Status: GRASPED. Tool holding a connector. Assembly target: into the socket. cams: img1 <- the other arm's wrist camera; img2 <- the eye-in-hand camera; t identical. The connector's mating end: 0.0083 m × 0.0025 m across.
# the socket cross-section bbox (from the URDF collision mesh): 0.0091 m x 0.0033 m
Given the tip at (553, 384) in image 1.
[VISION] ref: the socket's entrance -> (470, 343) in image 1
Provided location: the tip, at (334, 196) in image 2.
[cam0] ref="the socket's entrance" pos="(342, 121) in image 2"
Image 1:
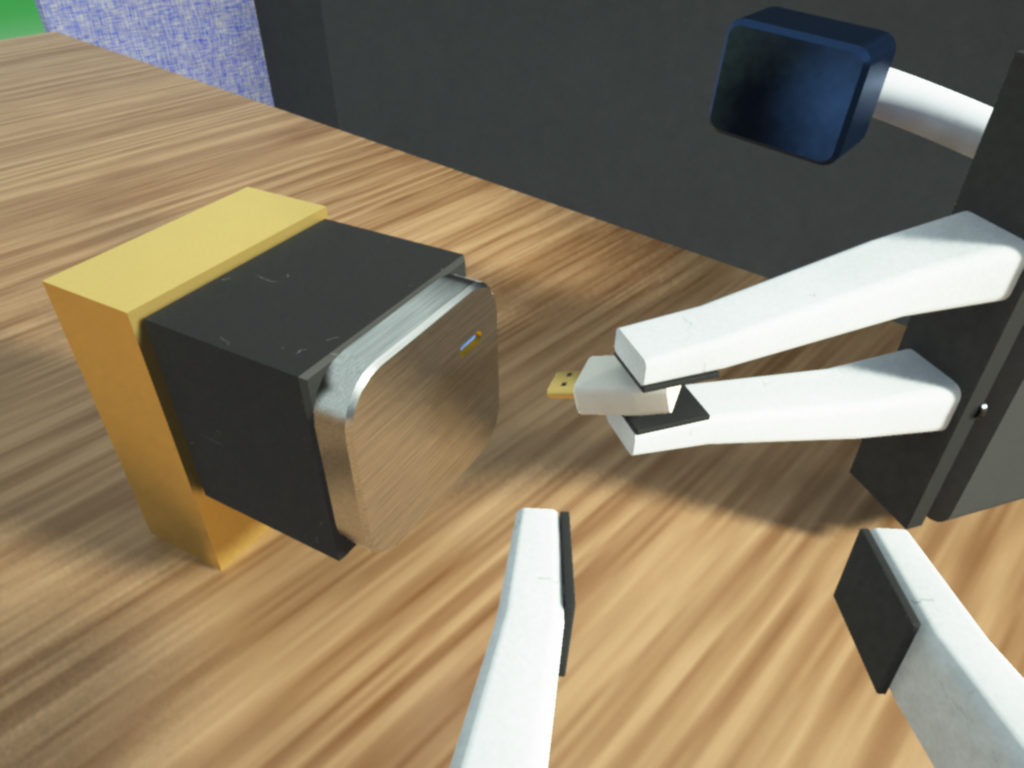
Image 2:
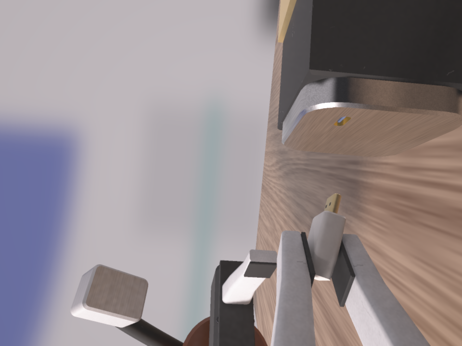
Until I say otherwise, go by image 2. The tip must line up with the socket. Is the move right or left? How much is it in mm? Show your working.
Tip at (334, 196), socket at (342, 121)
Gap along the axis ≈ 23.6 mm
Pushed straight in, it lands at (336, 126)
Its miss has a component of 5.2 px left
Scale that way ≈ 3.24 px/mm
Offset = 5.2 / 3.24 = 1.6 mm
Final answer: 1.6 mm right
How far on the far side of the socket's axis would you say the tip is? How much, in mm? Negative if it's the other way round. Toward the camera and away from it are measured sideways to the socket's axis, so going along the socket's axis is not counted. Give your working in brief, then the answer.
Image 2: tip at (334, 196), socket at (342, 121)
Image 1: tip at (553, 384), socket at (470, 343)
Let g be the gap along the axis, d the offset away from image 2's camera, and s the offset to the right in image 2
s ≈ -1.6 mm
In image 2 it looks 23.8 mm out along the axis: 0.94 g + 0.33 d = 23.8
In image 1 it looks 3.0 mm across the axis (down is positive): 0.84 d + 0.55 s = 3.0
Solving: g = 23.7 mm, d = 4.6 mm
Final answer: 4.6
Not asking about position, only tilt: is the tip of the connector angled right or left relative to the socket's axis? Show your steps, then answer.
Tip at (334, 196)
20 mm back along its center line: (319, 257)
If it were straight, that would be at (332, 261)
The difference has a component of 12.7 px left
At about 3.42 px/mm, that's 12.7 / 3.42 = 3.7 mm
Its rear end leans asin(3.7 / 20) = 11° that way, so its tip points right
Final answer: right
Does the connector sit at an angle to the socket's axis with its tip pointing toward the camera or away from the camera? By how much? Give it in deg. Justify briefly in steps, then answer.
If it were straight, the connector would be seen about 83° from end-on
It's seen about 71° from end-on
Its rear end leans 83 - 71 = 12° toward the camera, so its tip points away from the camera
Final answer: 12° away
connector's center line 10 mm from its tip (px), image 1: (598, 384)
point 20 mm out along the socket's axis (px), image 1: (548, 368)
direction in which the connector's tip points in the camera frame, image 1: [-0.90, 0.00, 0.43]
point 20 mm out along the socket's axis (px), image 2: (340, 183)
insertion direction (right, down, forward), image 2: [0.09, -0.98, 0.17]
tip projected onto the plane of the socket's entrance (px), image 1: (459, 354)
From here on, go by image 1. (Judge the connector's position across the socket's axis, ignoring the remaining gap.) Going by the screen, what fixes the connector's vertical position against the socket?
Bring it higher
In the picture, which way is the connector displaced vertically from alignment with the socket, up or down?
Down
